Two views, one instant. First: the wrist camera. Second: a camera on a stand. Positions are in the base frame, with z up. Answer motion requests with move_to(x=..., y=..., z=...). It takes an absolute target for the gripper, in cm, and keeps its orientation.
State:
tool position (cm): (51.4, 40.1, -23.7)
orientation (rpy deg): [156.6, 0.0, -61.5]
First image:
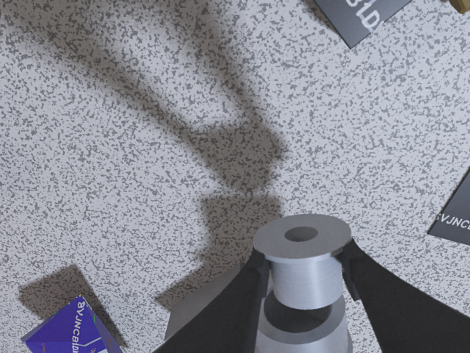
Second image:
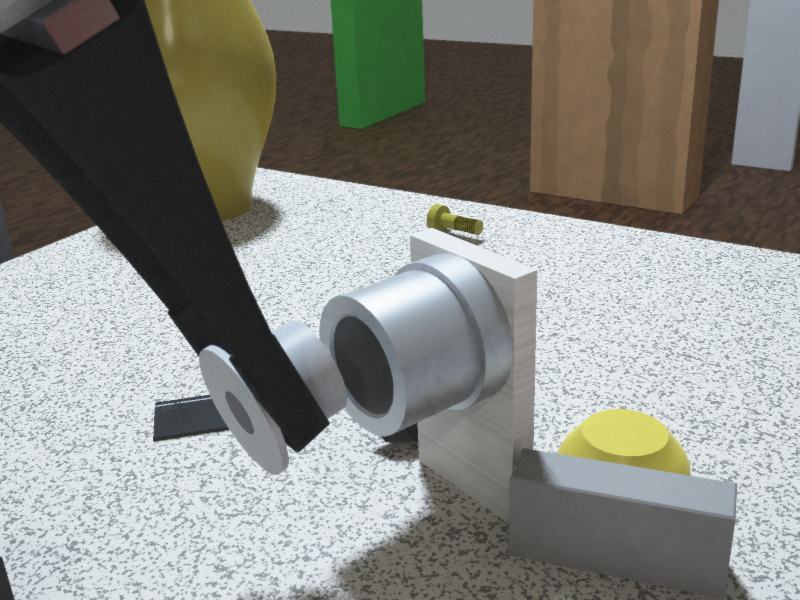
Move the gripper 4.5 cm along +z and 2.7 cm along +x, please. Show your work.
Now at (51.4, 40.1, -23.7)
Move by (2.7, 0.0, 4.5)
x: 51.4 + 2.7 = 54.1
y: 40.1 + 0.0 = 40.1
z: -23.7 + 4.5 = -19.2
=> move_to(x=54.1, y=40.1, z=-19.2)
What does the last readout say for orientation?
[156.6, 0.0, -61.5]
